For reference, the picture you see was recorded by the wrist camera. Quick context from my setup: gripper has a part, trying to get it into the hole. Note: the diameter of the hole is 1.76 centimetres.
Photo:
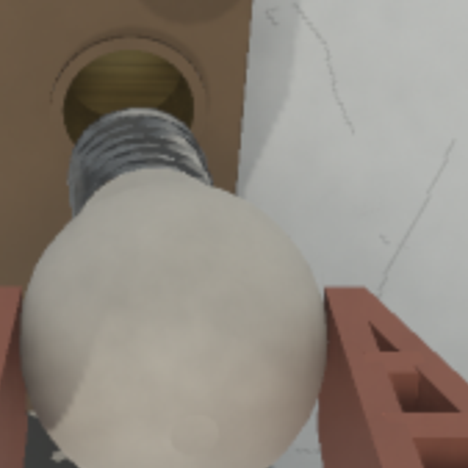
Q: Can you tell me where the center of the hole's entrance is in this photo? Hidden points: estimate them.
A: [128, 110]

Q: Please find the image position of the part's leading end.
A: [135, 167]

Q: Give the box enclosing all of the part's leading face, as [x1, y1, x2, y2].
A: [72, 109, 198, 222]

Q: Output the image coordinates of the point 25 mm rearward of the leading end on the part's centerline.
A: [159, 277]

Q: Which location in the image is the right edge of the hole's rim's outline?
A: [194, 102]

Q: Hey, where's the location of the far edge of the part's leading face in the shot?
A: [142, 222]

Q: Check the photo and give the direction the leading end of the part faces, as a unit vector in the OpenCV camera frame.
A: [-0.11, -0.34, 0.93]

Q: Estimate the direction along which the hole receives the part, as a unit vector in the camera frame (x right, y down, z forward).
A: [-0.07, -0.34, 0.94]

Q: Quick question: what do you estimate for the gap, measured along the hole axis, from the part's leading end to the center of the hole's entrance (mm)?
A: 16

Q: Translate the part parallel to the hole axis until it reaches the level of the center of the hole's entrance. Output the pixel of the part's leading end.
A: [128, 110]

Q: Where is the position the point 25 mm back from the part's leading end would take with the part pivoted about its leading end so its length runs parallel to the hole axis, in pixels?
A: [149, 277]

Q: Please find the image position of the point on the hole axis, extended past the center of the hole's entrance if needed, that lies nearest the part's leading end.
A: [135, 167]

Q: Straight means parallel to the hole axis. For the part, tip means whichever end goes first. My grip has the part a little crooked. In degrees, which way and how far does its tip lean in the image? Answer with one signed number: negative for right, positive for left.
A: 3°

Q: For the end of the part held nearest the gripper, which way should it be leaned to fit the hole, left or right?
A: left
